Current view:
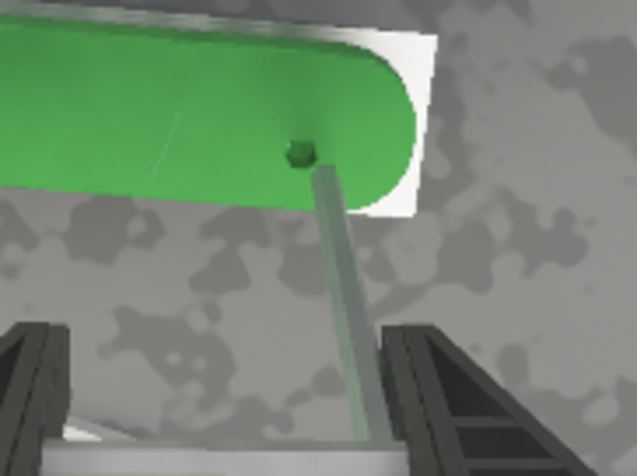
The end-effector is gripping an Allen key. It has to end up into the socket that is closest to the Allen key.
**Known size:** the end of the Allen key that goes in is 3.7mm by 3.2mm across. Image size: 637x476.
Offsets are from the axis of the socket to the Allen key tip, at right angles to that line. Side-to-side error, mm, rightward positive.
3 mm
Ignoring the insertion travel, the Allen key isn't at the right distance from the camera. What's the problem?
It's too far from the camera.
